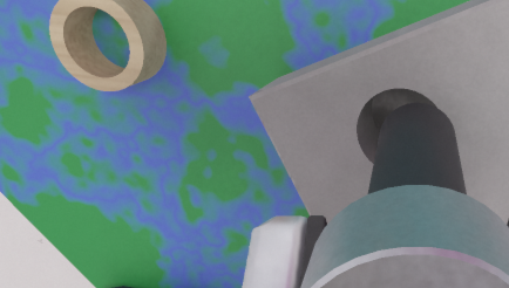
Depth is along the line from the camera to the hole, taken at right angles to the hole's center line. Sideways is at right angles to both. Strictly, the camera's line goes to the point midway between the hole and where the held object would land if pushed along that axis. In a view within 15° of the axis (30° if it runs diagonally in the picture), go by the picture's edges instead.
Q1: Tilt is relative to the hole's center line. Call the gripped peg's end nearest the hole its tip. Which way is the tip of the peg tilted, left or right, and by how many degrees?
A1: Left, 7 degrees
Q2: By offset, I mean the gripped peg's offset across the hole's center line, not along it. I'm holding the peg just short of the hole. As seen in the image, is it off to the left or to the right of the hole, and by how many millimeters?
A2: To the right, 4 mm
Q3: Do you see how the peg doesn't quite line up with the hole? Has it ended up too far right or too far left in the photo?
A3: It's ended up too far right.
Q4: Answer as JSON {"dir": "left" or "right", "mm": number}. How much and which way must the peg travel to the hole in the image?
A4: {"dir": "left", "mm": 4}
